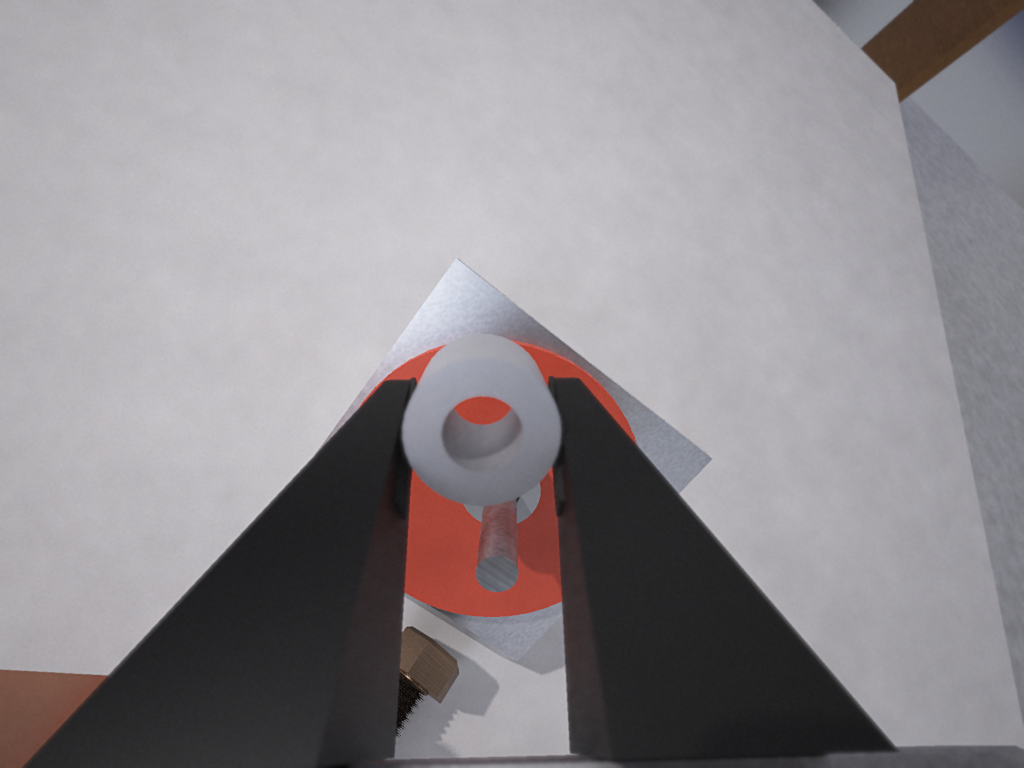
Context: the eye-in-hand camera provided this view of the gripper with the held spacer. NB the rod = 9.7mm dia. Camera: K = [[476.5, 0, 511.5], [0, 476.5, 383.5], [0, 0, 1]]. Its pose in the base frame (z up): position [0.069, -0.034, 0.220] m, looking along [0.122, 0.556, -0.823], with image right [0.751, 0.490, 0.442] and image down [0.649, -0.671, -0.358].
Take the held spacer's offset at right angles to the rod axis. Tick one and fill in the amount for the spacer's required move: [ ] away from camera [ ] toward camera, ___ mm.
Away from camera, 43.2 mm

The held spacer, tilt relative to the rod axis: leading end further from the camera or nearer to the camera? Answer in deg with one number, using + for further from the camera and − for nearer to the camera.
1

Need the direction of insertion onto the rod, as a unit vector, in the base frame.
[-0.06, 0.72, -0.70]

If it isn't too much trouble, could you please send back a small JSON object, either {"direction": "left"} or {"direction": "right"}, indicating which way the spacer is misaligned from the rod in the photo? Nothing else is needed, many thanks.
{"direction": "left"}

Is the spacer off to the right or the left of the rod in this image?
The left

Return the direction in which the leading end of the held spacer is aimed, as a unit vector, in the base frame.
[-0.10, 0.69, -0.72]

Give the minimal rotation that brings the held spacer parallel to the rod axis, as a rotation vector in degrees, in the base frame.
[2, -1, -2]

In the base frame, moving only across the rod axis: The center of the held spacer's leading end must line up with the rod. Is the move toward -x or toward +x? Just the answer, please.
+x

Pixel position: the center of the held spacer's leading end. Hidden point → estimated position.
(482, 394)

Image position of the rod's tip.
(497, 574)

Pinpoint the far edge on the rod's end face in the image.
(495, 592)

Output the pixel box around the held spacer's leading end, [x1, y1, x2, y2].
[420, 333, 544, 452]

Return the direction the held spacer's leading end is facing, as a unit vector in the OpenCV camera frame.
[-0.06, -0.27, 0.96]

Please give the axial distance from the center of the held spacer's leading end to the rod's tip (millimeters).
2.0

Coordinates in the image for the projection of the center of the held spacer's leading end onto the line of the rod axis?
(496, 579)

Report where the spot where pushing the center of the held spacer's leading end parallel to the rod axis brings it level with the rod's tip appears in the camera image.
(483, 392)

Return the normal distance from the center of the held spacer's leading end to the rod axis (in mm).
43.6
